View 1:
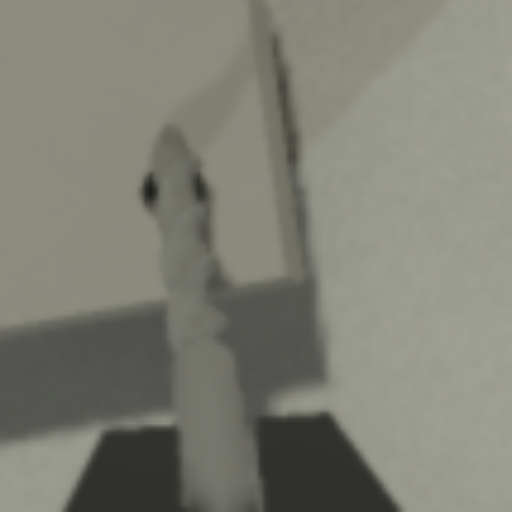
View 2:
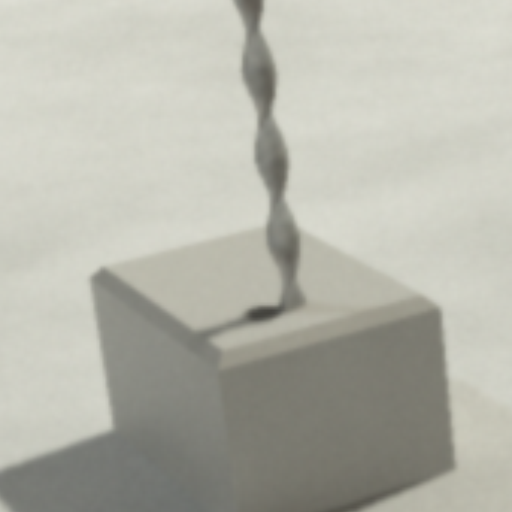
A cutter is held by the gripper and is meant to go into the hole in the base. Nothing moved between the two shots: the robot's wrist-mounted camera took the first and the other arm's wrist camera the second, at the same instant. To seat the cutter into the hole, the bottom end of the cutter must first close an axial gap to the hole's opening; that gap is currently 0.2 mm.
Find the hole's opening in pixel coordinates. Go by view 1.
(173, 191)
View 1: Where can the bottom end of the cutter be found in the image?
(175, 147)
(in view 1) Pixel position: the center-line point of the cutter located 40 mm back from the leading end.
(211, 436)
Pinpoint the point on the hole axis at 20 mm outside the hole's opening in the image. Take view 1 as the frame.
(212, 317)
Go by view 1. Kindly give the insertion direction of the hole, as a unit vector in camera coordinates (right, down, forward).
[-0.13, -0.45, 0.89]
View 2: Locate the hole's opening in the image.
(263, 313)
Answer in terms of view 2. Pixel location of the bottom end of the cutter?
(292, 305)
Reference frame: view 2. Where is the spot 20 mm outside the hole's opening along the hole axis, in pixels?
(237, 107)
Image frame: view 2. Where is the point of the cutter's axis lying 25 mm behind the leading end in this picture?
(255, 43)
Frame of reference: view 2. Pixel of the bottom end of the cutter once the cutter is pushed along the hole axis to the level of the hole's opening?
(292, 307)
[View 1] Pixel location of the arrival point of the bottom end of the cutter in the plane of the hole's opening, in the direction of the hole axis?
(175, 146)
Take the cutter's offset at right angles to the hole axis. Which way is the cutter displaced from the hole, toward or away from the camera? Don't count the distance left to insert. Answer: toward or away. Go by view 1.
toward
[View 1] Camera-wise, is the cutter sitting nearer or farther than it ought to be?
nearer
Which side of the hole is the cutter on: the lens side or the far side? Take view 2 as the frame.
the far side
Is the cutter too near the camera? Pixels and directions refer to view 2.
No
